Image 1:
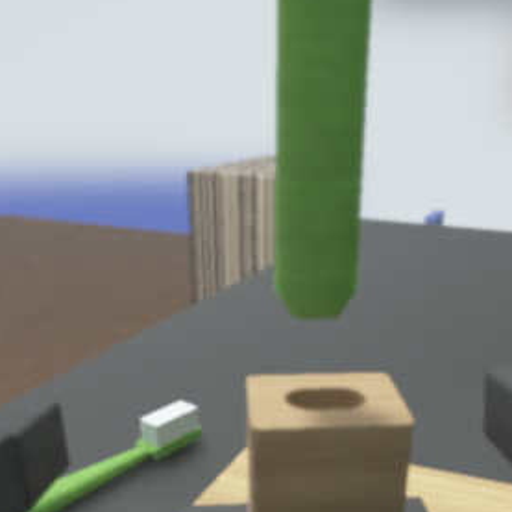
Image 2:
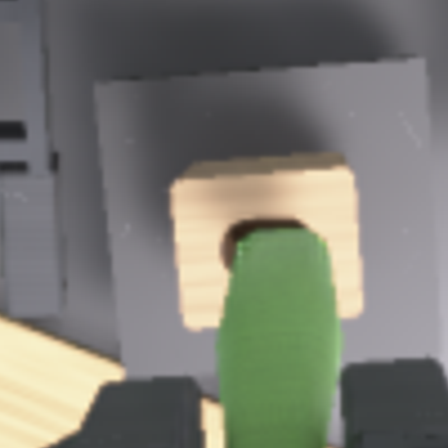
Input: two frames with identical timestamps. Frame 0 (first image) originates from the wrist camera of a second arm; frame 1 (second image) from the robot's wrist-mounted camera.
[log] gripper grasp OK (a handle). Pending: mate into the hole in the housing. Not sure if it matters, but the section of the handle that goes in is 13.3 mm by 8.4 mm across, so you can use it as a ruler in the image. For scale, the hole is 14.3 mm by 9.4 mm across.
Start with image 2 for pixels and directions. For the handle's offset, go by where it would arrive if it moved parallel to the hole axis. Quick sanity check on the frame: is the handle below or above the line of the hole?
Above
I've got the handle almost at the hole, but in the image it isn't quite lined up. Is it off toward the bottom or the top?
top
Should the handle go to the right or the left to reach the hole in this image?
The left
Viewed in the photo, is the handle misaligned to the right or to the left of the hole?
Right
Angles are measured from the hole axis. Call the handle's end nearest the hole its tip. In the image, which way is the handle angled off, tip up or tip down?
Tip up
